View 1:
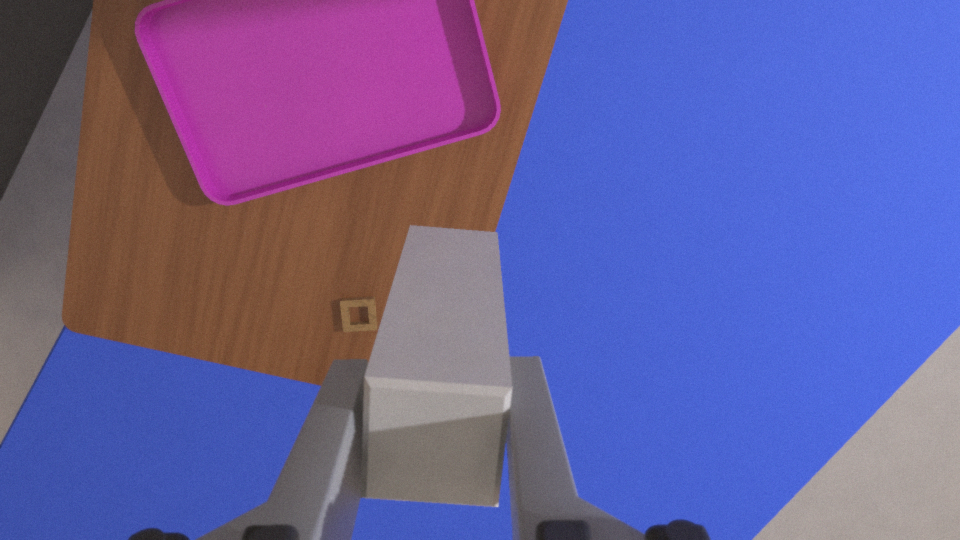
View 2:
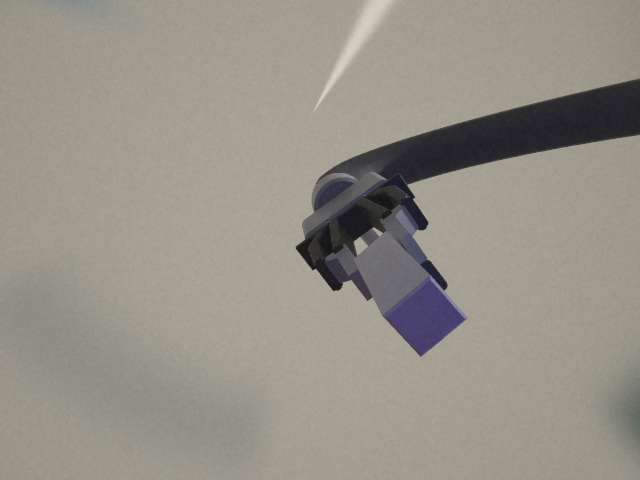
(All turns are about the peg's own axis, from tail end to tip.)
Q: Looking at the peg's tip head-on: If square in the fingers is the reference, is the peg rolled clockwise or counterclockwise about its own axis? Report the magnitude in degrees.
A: 5.9 degrees counterclockwise

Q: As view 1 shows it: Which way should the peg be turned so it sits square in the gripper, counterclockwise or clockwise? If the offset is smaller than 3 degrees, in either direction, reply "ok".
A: Counterclockwise

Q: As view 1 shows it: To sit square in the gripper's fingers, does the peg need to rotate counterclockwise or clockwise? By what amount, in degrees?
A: 5.9 degrees counterclockwise

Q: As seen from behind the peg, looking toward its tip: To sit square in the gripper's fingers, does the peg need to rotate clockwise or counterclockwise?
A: Counterclockwise
